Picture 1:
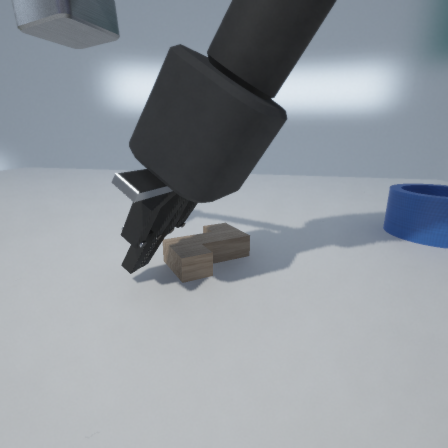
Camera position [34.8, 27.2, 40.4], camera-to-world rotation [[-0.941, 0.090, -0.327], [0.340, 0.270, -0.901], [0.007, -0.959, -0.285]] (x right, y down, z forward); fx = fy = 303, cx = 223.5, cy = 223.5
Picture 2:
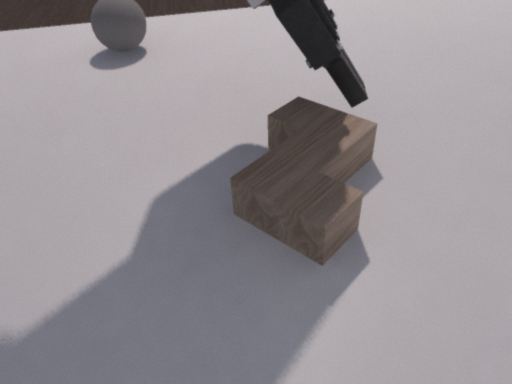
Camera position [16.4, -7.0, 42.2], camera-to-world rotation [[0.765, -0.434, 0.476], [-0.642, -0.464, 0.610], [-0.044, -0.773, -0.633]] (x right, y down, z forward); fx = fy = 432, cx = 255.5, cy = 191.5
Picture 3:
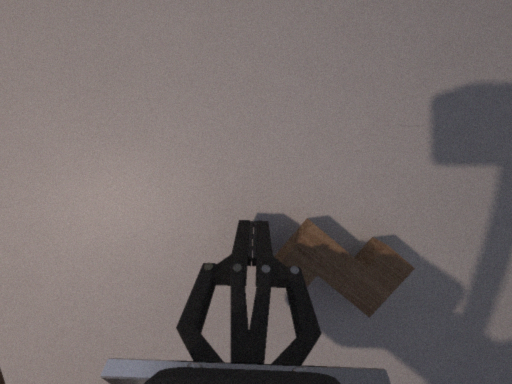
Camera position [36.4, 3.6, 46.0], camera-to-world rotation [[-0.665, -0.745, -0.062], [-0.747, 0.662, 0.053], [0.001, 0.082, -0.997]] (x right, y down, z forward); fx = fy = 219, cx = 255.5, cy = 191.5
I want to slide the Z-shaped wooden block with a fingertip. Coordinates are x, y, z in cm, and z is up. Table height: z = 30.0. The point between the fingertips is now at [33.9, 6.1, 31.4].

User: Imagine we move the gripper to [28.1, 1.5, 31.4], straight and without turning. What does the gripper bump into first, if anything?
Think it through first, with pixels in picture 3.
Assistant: Path of the gripper's tip: [253, 225] to [359, 244]
Height above the table: 1.4 cm to 1.4 cm
After 1.8 cm, a finger hits the Z-shaped wooden block at [295, 246].
Answer: The Z-shaped wooden block
